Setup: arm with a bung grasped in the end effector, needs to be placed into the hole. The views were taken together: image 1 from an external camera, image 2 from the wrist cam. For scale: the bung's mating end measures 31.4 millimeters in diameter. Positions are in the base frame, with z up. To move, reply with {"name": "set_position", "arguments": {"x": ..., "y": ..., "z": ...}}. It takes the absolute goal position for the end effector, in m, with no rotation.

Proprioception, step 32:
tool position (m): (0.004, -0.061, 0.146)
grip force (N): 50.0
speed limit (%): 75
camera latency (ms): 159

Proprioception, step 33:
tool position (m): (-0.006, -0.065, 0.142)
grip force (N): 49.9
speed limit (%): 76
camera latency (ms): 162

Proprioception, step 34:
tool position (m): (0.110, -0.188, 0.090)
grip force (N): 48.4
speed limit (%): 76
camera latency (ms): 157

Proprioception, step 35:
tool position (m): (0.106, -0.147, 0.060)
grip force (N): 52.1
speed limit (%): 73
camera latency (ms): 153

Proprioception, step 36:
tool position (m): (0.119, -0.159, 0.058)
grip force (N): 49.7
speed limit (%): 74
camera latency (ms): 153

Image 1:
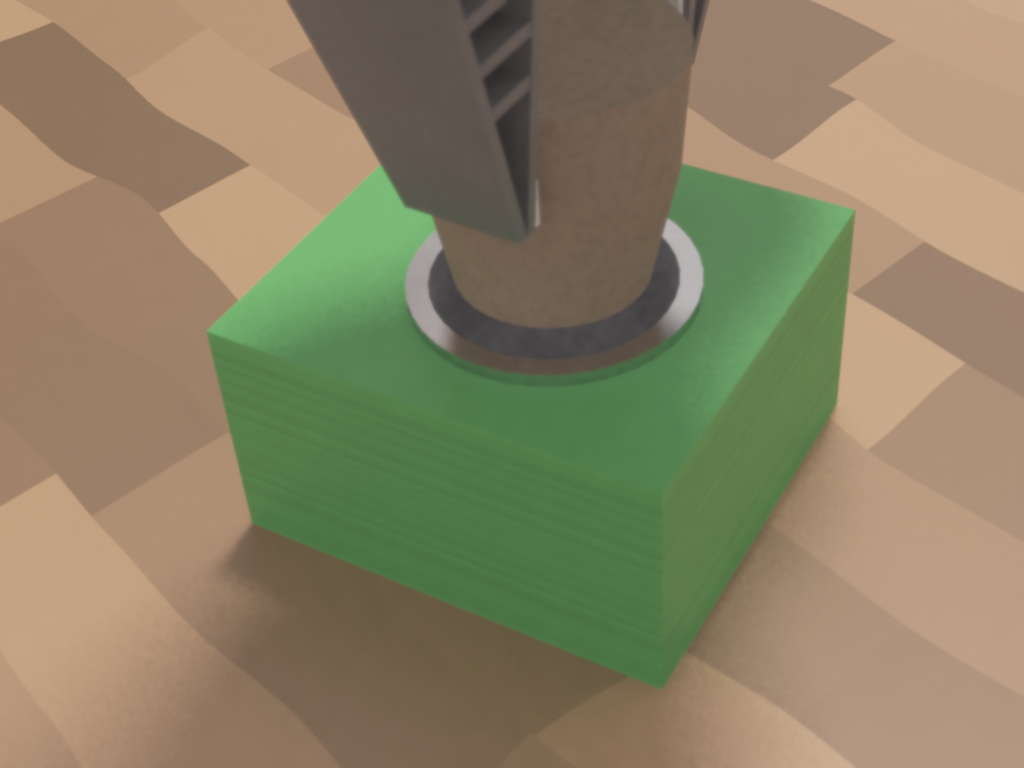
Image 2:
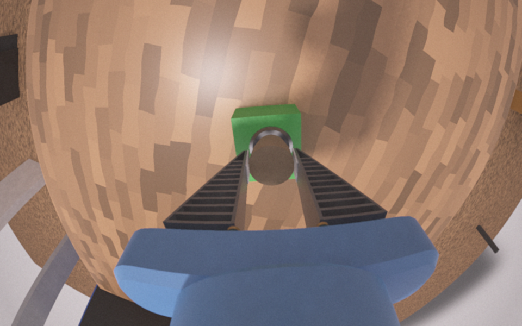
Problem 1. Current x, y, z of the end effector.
(0.119, -0.159, 0.058)
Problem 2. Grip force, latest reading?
49.7 N
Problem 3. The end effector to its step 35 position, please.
{"name": "set_position", "arguments": {"x": 0.106, "y": -0.147, "z": 0.060}}
